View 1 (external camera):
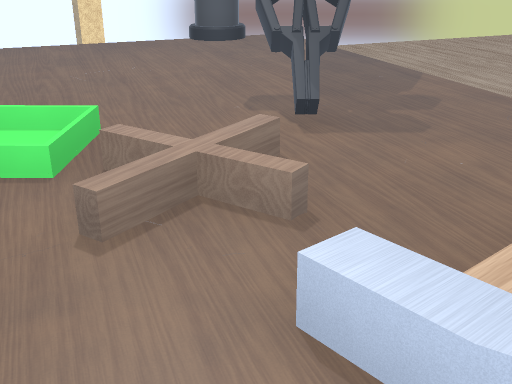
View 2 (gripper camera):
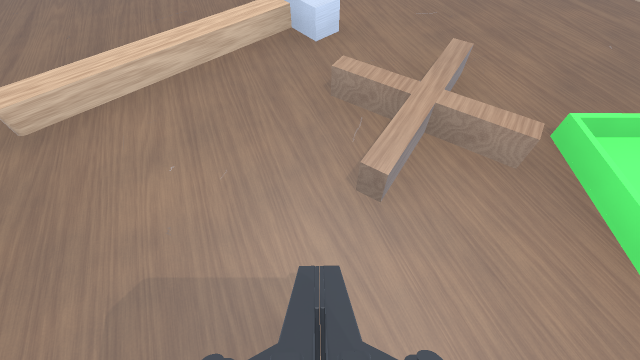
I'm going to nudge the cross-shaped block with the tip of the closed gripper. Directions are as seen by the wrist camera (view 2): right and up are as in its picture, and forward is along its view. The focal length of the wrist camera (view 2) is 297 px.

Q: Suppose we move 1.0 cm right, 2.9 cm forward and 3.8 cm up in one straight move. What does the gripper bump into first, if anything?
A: Nothing

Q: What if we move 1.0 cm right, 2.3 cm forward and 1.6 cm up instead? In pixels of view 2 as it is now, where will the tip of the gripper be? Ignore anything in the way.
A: (340, 242)

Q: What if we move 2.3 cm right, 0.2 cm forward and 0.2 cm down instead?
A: (376, 296)
